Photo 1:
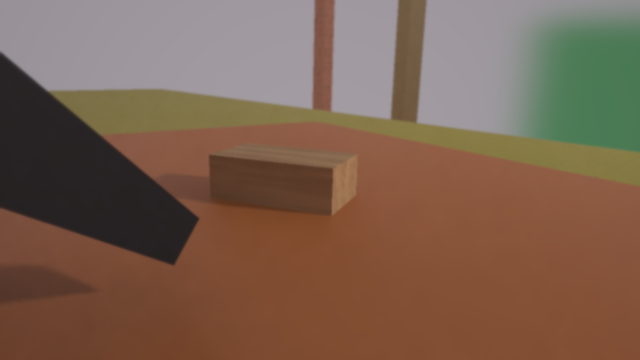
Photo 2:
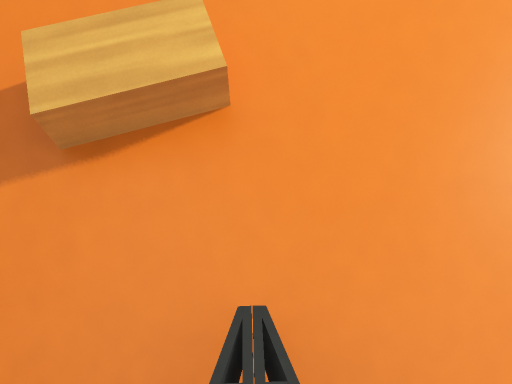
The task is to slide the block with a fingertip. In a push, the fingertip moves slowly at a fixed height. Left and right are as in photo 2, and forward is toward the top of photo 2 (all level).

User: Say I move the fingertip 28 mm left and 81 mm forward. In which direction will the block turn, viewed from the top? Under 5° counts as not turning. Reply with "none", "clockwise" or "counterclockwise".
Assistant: counterclockwise

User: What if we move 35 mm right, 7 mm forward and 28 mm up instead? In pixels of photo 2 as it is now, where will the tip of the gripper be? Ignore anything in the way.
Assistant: (445, 269)
